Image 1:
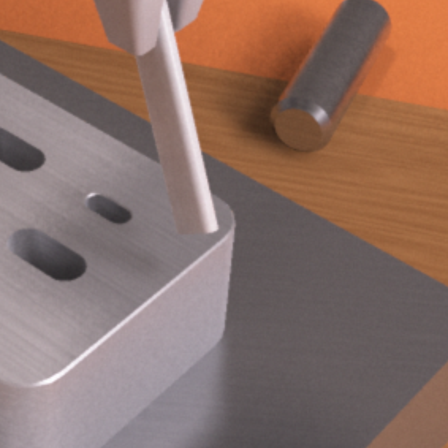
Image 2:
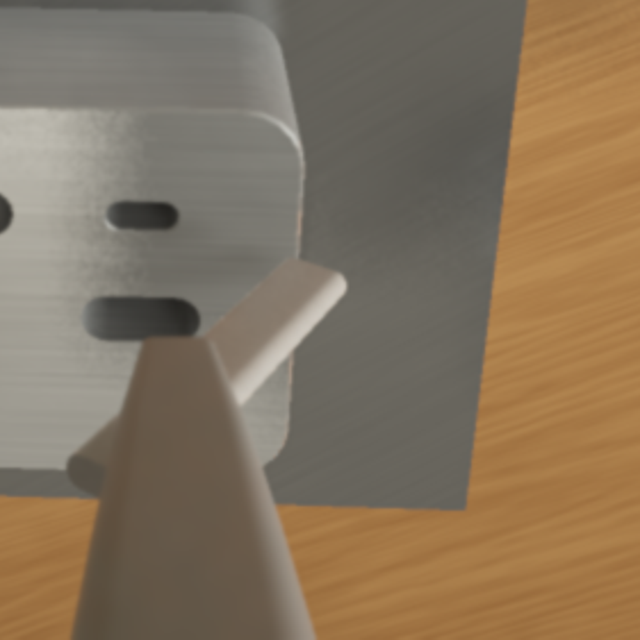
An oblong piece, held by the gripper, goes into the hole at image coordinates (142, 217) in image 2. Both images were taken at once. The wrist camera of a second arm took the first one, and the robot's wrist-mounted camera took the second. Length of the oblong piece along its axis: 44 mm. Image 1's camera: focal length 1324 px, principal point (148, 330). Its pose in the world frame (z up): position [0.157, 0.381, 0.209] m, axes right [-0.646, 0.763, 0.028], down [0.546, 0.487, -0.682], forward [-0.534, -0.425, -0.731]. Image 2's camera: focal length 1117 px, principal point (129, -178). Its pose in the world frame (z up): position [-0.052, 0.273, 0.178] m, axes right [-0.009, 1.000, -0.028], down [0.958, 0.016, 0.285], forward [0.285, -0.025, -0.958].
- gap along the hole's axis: 8 mm
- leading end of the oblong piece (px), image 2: (313, 276)
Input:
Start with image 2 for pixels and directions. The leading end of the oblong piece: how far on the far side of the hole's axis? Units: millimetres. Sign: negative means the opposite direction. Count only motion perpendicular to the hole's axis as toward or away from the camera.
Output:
4
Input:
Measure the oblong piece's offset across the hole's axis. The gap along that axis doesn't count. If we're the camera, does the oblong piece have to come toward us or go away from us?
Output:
toward us
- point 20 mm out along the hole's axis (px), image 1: (108, 112)
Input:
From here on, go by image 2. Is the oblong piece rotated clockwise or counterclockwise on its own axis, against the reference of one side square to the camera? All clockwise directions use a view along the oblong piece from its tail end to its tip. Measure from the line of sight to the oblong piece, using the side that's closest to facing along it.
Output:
counterclockwise
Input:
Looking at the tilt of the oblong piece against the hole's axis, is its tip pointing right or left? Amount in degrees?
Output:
29° right
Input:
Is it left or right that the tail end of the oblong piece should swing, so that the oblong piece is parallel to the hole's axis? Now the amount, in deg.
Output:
29° right
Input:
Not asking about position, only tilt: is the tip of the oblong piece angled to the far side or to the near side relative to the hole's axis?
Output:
far side
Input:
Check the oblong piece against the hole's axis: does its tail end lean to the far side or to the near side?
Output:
near side
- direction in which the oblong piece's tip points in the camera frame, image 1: [0.23, 0.93, 0.29]
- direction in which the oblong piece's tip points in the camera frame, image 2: [0.53, -0.04, 0.85]
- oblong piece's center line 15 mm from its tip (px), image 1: (175, 137)
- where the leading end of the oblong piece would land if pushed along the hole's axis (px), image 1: (194, 268)
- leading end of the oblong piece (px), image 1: (197, 230)
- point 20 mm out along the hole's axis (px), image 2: (138, 336)
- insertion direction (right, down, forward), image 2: [0.03, -0.28, 0.96]
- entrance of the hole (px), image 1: (108, 208)
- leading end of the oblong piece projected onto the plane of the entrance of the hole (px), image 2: (305, 231)
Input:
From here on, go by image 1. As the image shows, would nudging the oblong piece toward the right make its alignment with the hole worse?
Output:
Yes
